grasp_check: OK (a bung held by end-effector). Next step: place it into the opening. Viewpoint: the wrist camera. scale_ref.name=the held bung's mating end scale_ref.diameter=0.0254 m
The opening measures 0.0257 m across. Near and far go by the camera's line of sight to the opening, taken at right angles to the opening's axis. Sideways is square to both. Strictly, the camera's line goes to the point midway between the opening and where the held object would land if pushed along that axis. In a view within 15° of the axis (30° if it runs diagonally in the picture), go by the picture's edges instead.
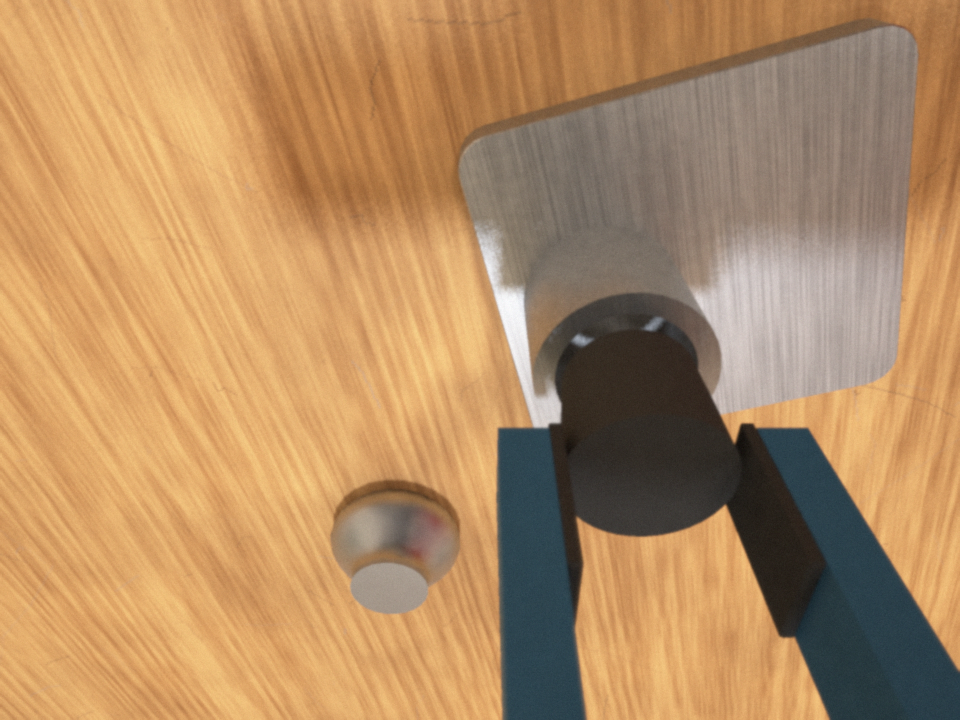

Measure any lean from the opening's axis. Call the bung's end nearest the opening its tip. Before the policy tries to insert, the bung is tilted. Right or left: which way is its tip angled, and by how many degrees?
Right, 4 degrees

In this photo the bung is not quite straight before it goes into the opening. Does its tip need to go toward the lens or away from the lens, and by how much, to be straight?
Away from the lens, 4°

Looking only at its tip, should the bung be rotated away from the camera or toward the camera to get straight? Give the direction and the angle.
Away from the camera, 4°
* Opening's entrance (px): [626, 376]
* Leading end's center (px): [628, 383]
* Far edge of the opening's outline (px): [643, 428]
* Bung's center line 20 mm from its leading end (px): [646, 466]
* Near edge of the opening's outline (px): [607, 318]
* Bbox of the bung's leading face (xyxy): [561, 329, 696, 431]
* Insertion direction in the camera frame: [0.00, -0.54, 0.84]
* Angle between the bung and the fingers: 4°
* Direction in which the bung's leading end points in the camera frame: [0.03, -0.61, 0.79]
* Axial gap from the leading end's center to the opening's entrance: 2.1 mm
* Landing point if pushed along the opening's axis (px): [626, 376]
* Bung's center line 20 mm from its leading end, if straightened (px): [652, 458]
